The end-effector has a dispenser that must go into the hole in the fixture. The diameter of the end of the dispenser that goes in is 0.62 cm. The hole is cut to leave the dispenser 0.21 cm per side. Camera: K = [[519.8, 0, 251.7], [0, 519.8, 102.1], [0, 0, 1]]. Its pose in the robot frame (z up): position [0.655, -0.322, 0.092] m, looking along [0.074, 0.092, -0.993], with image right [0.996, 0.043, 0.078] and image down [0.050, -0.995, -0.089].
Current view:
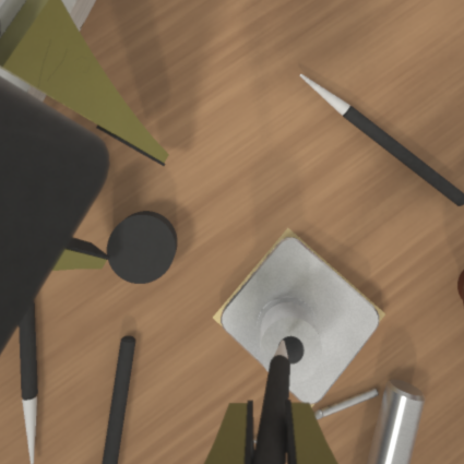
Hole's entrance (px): [291, 350]
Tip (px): [282, 341]
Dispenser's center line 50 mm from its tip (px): [277, 389]
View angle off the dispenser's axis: 14 deg
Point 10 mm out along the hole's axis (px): [292, 357]
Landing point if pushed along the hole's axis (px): [282, 337]
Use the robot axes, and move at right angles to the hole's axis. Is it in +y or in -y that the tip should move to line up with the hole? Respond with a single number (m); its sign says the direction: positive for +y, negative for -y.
-0.0043
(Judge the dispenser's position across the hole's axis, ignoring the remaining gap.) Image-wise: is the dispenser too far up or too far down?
Too far up
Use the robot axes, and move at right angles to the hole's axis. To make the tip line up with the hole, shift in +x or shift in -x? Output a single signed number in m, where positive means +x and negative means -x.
0.0035
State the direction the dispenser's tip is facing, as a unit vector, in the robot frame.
[0.17, -0.08, -0.98]
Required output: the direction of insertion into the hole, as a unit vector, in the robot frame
[0.10, -0.08, -0.99]
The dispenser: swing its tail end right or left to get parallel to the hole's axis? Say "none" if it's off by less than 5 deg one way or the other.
none
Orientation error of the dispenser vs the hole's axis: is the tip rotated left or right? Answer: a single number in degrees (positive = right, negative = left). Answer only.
4
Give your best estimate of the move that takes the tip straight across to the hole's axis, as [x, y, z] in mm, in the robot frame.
[3.5, -4.3, 0.7]
